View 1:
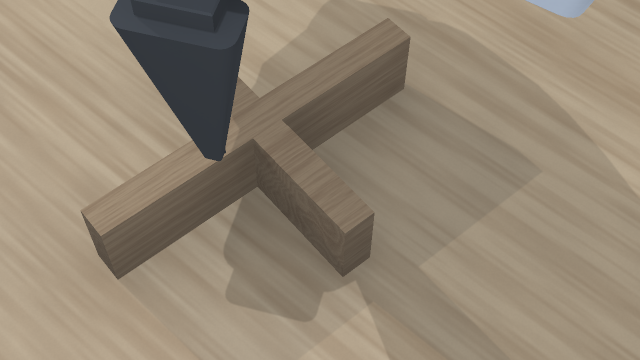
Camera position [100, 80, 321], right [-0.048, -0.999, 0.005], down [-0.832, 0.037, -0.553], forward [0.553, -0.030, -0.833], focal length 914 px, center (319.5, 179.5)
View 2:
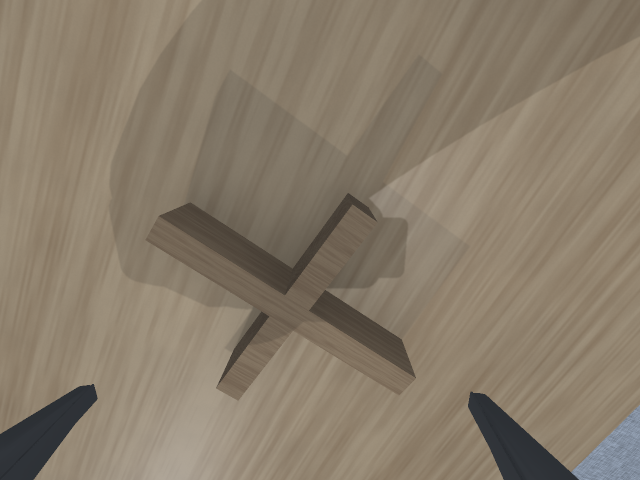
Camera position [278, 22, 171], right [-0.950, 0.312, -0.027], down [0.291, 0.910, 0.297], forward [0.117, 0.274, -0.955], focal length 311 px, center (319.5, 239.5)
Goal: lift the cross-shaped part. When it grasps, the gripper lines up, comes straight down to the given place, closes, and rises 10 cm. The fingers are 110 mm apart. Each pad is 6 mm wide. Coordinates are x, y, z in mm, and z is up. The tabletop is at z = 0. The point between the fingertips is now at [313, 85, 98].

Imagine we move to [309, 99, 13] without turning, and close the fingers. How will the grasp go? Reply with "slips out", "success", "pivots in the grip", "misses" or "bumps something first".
success
